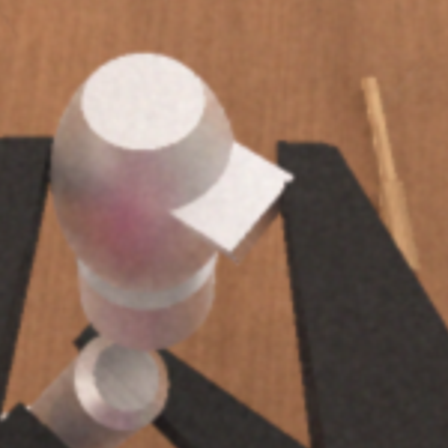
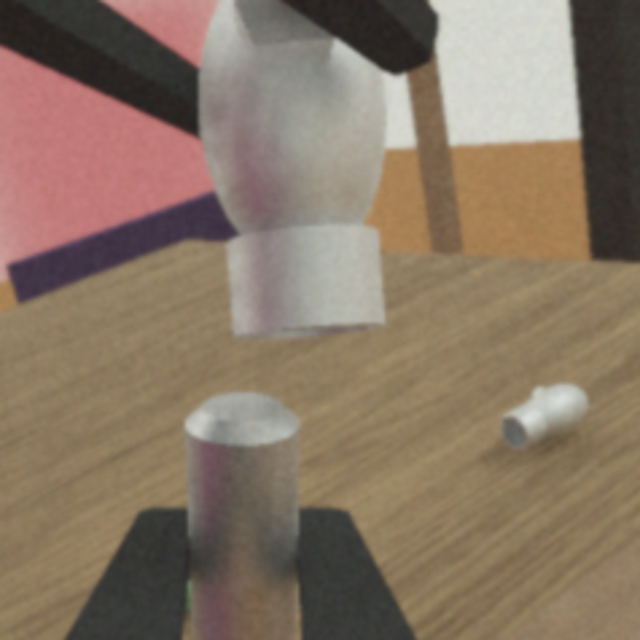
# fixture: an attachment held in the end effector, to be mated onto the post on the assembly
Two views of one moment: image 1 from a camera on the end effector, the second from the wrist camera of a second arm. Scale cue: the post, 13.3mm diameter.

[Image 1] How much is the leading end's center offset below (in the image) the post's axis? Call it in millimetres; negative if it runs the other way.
-10
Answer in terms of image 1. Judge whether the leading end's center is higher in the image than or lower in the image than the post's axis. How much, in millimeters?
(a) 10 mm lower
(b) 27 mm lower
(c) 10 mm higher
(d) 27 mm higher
c
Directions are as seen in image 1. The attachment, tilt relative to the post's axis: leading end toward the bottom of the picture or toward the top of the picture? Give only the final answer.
down
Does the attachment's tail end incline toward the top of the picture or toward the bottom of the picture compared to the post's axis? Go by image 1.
up
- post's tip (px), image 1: (126, 376)
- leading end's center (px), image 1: (146, 289)
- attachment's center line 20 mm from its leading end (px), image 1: (145, 206)
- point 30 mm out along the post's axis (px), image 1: (205, 303)
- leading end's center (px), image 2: (309, 333)
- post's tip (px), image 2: (242, 406)
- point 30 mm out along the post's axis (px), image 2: (240, 137)
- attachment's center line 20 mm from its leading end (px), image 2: (296, 162)
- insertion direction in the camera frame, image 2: [0.00, 0.92, 0.38]
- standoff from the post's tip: 7 mm
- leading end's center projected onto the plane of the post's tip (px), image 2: (308, 389)
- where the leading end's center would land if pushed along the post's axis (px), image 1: (131, 306)
